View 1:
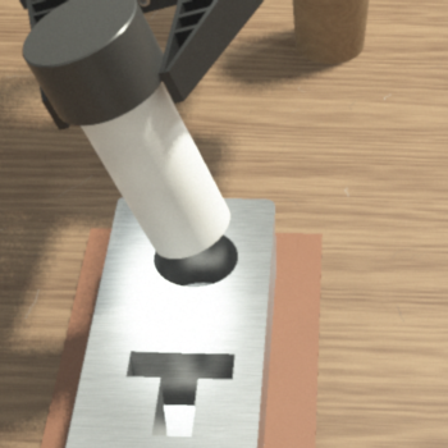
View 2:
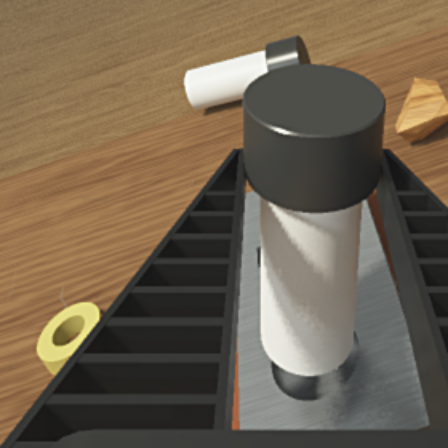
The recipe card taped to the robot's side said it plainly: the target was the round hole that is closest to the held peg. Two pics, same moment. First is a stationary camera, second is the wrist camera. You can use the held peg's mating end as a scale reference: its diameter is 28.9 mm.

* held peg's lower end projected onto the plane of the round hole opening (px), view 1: (192, 253)
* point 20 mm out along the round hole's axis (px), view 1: (192, 215)

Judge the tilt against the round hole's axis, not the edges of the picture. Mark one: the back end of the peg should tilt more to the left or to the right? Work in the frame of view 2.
left

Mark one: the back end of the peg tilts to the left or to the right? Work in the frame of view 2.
right
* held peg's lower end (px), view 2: (307, 332)
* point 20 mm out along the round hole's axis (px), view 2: (295, 311)

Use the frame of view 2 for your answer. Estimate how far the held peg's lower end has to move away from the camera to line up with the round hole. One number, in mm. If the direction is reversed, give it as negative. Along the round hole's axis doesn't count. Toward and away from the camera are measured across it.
2.1
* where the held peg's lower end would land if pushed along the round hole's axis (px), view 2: (319, 358)
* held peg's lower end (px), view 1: (190, 228)
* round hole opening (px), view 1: (195, 257)
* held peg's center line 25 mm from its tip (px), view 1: (160, 174)
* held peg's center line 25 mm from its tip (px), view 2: (308, 271)
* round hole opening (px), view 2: (314, 354)
